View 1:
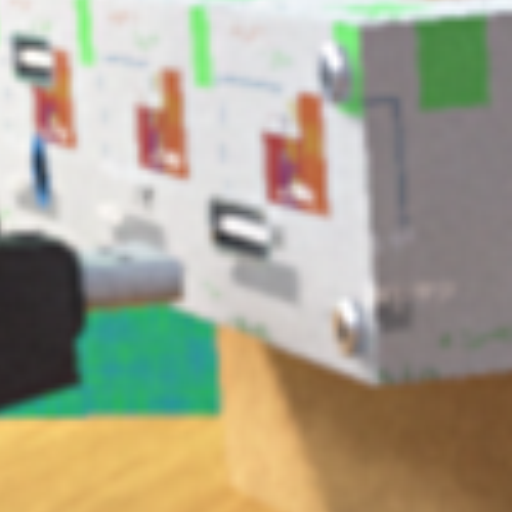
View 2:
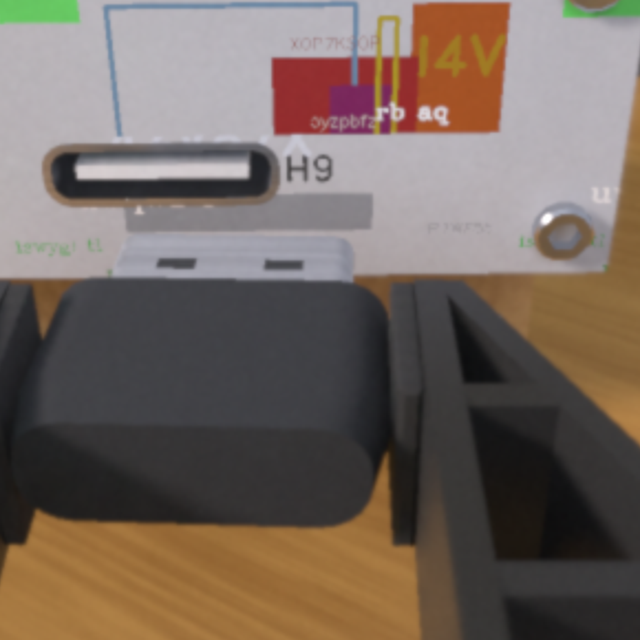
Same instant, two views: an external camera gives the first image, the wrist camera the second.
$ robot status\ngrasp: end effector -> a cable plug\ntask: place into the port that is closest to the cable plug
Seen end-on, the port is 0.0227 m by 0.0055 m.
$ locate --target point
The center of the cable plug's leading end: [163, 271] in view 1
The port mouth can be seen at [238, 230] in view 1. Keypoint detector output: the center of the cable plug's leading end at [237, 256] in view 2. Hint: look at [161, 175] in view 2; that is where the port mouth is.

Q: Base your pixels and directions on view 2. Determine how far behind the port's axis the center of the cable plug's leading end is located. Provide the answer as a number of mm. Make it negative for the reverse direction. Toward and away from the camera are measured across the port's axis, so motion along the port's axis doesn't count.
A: +1.2

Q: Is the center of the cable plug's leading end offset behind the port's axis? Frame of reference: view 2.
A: Yes

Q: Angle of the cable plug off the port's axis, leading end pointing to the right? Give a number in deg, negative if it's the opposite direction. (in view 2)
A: +3.4

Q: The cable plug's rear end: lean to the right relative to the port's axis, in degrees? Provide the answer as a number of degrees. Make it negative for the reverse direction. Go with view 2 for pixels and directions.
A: -3.4

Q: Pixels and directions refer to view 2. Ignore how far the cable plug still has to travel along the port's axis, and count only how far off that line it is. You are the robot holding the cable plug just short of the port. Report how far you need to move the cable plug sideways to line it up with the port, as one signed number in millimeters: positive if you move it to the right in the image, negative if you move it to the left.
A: -8.7 mm
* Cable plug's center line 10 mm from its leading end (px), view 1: [78, 280]
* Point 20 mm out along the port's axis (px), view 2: [138, 276]
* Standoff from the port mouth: 11.9 mm
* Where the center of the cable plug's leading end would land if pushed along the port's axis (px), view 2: [243, 198]
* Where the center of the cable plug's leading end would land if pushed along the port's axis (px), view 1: [261, 261]
